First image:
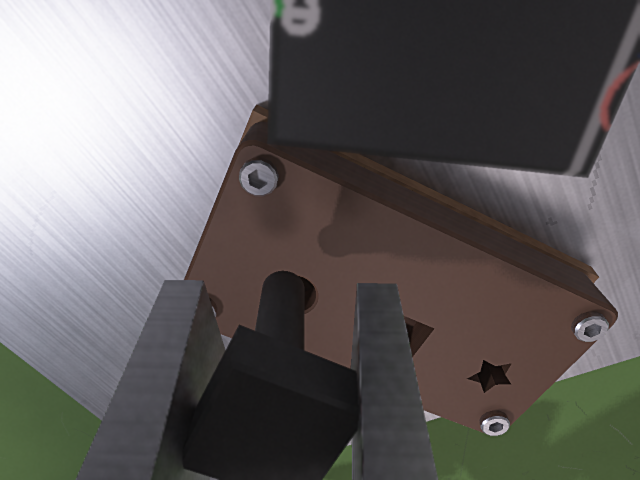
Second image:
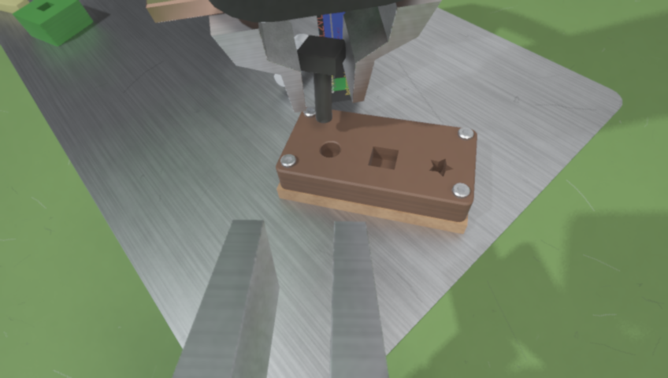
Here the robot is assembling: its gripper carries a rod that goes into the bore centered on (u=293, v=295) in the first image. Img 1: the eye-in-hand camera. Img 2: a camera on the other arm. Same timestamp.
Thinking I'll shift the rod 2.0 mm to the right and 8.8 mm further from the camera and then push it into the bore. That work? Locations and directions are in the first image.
No. Tilt the rod's rear end 2.9° to the left and 5.6° further from the camera, pivoting on its leading end. Then make that move, and push it straight in.

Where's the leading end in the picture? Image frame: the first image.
[283, 289]

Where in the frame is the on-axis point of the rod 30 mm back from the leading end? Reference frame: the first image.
[272, 421]

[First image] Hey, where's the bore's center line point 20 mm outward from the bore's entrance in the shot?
[282, 366]

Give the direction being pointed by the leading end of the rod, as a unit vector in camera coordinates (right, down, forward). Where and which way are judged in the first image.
[-0.04, -0.40, 0.91]

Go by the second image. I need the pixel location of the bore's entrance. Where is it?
[330, 149]

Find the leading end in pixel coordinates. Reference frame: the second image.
[324, 118]

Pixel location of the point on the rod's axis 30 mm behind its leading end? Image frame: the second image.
[321, 53]

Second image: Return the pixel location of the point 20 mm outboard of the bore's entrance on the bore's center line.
[326, 115]

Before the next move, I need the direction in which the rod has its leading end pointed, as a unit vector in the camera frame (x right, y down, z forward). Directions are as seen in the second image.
[0.01, 0.67, 0.74]

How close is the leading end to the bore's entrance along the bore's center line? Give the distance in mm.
10.7 mm

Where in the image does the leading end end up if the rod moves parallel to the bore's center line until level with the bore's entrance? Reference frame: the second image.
[325, 135]

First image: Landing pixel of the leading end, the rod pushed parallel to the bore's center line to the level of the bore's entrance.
[289, 257]

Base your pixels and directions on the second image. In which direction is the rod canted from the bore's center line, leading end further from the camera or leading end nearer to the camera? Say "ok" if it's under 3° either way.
Nearer

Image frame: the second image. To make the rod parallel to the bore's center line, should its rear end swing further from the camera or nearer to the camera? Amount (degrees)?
Nearer, 5.4°
